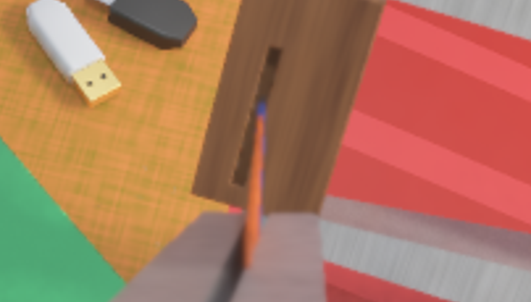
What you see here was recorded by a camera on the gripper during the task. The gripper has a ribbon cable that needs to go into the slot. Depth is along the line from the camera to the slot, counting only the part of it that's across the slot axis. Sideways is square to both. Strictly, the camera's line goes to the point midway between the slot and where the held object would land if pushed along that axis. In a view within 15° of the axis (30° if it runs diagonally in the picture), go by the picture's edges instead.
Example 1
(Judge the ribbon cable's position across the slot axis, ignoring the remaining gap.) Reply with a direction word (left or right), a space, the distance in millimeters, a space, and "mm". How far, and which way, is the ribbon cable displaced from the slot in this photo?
right 4.6 mm
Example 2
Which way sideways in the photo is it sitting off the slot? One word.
right
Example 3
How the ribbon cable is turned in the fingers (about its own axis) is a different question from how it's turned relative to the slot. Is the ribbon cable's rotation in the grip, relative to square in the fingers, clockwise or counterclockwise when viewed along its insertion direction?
Clockwise
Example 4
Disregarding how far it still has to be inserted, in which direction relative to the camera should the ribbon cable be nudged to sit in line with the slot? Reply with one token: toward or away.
toward
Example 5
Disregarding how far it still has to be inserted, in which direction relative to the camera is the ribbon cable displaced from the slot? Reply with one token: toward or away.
away
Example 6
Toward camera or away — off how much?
1.2 mm away from the camera.
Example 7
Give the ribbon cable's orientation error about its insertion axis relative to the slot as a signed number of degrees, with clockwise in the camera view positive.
-12.6°
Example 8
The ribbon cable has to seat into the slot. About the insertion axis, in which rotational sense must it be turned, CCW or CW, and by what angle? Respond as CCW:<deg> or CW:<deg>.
CW:12.6
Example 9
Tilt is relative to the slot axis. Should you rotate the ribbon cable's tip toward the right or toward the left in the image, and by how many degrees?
Toward the right, 6.3°
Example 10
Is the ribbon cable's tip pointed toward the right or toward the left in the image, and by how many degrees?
Toward the left, 6.3°
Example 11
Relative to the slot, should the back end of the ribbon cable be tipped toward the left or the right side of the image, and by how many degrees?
Toward the left side, 6.3 degrees
